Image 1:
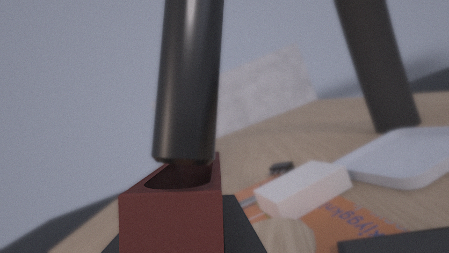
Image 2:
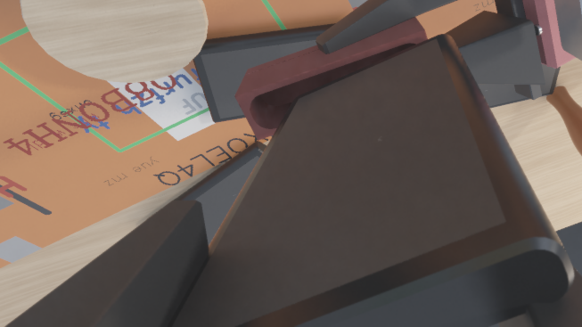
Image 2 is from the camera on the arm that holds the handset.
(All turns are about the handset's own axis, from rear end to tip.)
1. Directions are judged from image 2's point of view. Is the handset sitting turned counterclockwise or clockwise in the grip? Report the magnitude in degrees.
counterclockwise, 24.2°
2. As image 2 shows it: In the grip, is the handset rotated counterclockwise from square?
yes
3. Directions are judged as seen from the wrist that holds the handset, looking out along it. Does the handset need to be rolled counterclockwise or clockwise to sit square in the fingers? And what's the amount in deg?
clockwise, 24.2°
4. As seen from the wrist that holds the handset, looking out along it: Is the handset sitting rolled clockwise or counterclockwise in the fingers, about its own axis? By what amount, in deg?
counterclockwise, 24.2°
